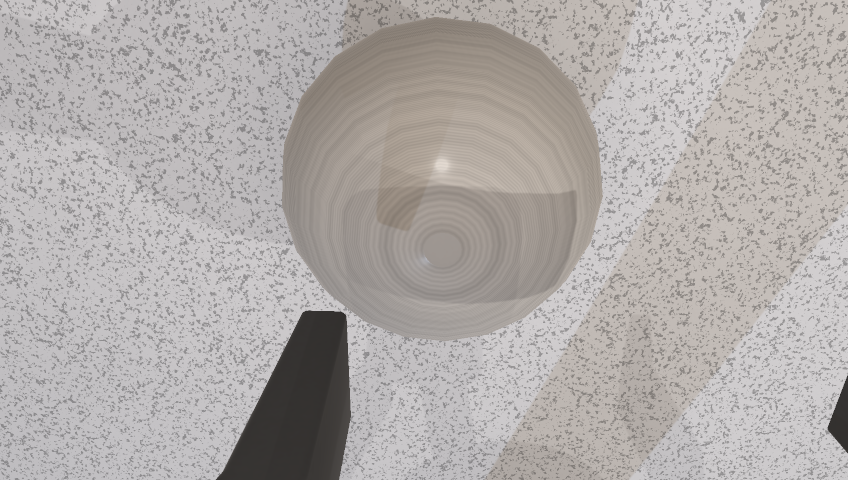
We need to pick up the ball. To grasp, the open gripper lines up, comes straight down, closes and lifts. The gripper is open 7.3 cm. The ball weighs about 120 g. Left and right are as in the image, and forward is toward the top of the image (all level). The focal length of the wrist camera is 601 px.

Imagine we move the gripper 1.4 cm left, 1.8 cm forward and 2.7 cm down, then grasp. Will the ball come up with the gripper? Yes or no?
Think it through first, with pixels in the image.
Open fingertips: (282, 187) and (697, 196)
Their height above the table: 6.9 cm
Way in: clear.
The fingers overlap it by 0.3 cm from their tips.
They meet a corner or a slope.
That's too steep for friction to hold.
Answer: No

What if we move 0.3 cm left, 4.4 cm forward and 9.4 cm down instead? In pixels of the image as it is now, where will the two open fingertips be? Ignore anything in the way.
(373, 6) and (655, 11)

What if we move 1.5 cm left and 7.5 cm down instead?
(326, 192) and (606, 198)
